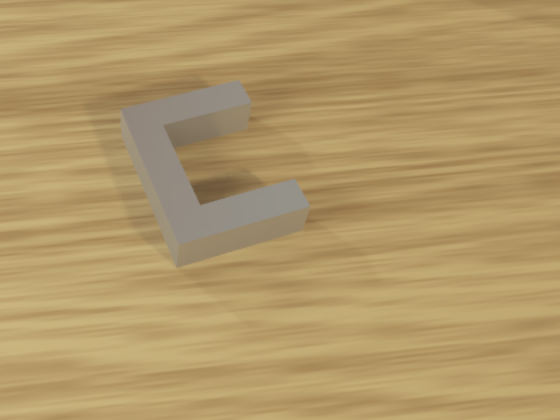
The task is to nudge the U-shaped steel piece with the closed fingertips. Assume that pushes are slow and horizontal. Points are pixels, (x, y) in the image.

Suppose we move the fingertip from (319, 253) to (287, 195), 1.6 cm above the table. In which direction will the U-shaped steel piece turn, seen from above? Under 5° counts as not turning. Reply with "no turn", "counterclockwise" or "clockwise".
counterclockwise
